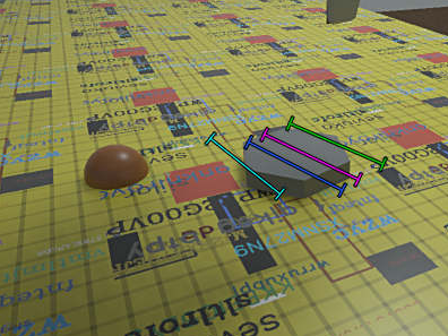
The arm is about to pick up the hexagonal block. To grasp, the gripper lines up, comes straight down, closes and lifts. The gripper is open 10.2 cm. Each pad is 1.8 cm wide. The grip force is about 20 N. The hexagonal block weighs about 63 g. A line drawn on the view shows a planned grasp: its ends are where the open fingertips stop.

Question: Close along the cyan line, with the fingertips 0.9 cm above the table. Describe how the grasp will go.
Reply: It slips out as the fingers close.
